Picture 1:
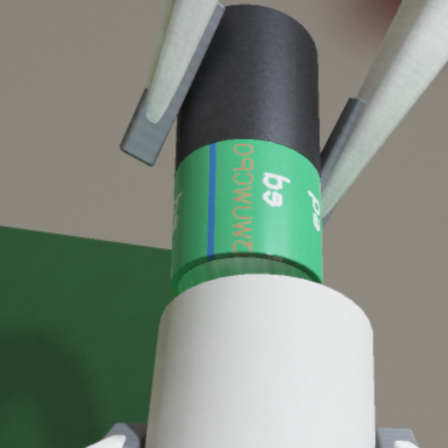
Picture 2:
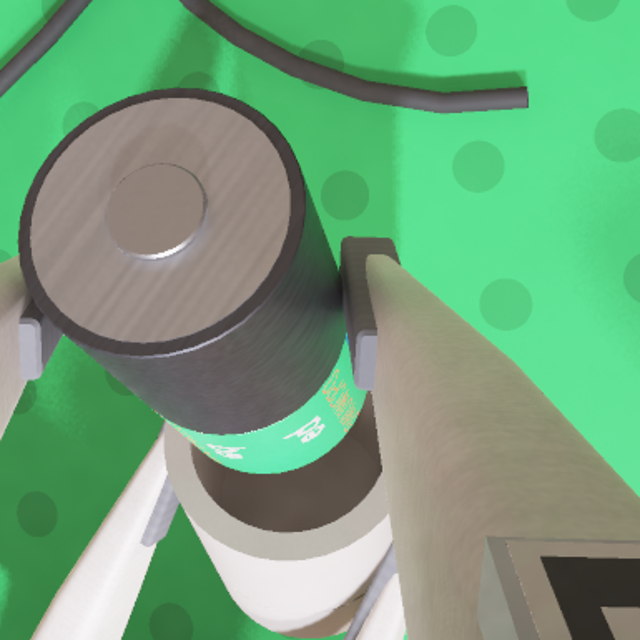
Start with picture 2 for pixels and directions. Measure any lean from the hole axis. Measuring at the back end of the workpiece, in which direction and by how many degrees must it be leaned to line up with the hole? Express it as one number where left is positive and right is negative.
-8°

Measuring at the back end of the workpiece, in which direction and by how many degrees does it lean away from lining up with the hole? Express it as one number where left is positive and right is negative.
+8°

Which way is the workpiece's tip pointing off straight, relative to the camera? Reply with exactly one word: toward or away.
away

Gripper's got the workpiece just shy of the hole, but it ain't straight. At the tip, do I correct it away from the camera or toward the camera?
Toward

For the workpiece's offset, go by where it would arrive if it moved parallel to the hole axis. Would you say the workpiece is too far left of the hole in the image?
Yes

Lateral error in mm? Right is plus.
-1.3 mm

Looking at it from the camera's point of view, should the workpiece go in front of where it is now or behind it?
front
